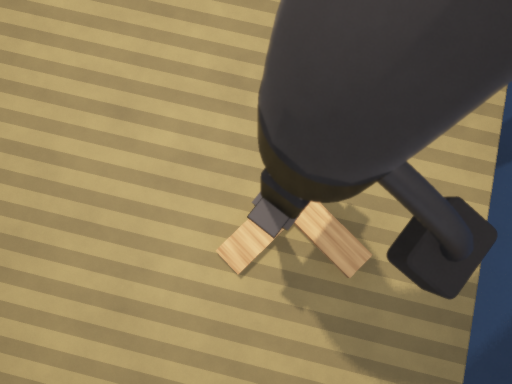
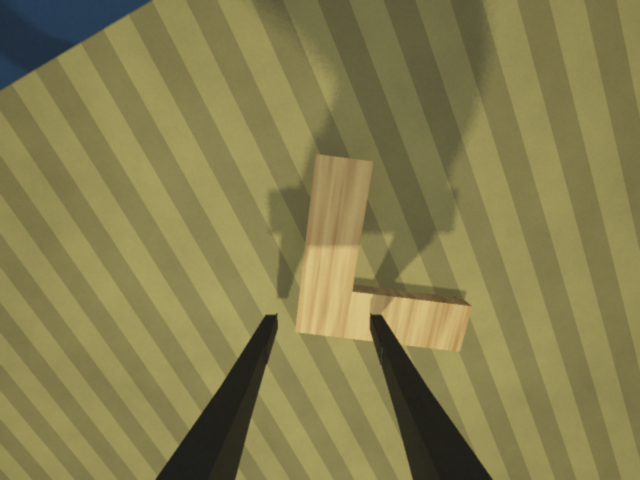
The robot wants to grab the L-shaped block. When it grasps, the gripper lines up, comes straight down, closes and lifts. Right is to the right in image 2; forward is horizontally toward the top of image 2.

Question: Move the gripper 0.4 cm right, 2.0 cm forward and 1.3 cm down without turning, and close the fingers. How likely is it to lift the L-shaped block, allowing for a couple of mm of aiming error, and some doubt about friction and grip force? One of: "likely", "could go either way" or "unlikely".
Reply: likely
